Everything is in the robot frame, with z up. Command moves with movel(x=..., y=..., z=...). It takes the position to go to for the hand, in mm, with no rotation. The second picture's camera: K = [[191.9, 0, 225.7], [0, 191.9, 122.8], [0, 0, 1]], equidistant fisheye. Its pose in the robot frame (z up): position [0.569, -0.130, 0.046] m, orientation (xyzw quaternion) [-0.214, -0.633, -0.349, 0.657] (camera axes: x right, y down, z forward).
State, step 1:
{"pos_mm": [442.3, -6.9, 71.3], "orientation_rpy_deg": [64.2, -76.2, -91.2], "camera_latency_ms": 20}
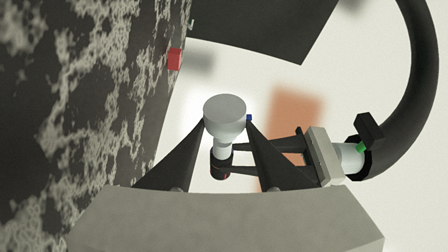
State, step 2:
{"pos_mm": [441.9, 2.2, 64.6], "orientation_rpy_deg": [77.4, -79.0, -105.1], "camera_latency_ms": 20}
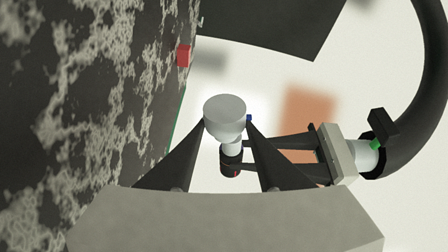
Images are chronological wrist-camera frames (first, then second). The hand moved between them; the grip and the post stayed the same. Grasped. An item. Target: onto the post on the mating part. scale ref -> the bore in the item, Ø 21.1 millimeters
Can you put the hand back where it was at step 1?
movel(x=442.3, y=-6.9, z=71.3)

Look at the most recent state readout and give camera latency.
20 ms
